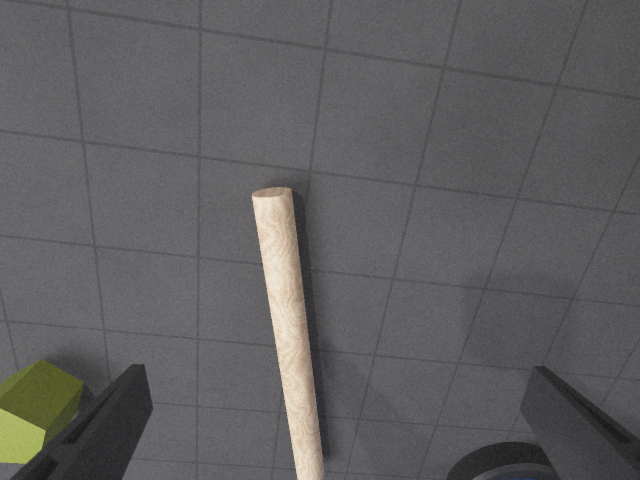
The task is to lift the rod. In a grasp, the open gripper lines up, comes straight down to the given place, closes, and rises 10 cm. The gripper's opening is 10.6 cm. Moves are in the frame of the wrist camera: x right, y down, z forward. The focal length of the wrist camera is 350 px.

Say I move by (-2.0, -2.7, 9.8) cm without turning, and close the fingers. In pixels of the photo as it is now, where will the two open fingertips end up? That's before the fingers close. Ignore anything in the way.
(199, 264) and (388, 267)

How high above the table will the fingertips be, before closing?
1.0 cm

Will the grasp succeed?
Yes.
